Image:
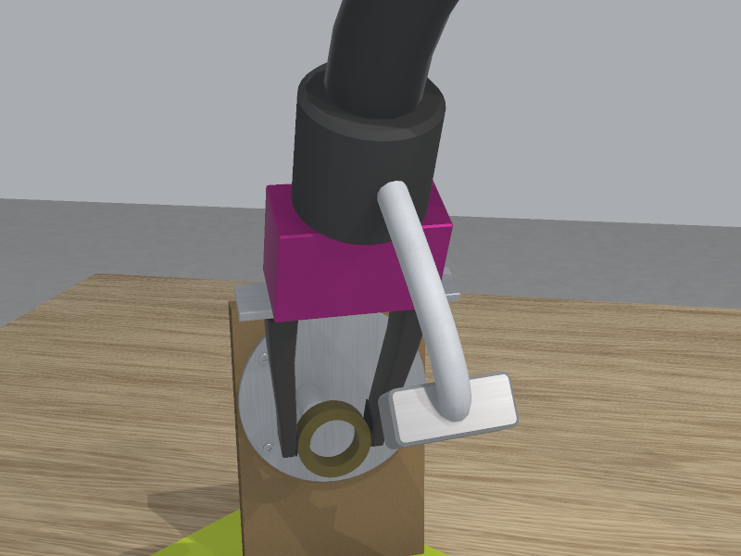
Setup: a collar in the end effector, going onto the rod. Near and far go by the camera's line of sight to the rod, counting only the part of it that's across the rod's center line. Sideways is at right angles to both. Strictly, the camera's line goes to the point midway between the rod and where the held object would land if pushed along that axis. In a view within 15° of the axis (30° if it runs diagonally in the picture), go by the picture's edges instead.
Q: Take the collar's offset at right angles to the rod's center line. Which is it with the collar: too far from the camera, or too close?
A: Too far from the camera, 4.9 mm.

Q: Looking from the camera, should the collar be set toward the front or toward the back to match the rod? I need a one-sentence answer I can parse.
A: It should be set toward the front.

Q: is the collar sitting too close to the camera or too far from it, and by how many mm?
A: too far from the camera, 4.9 mm

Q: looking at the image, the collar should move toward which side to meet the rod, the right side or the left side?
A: the left side
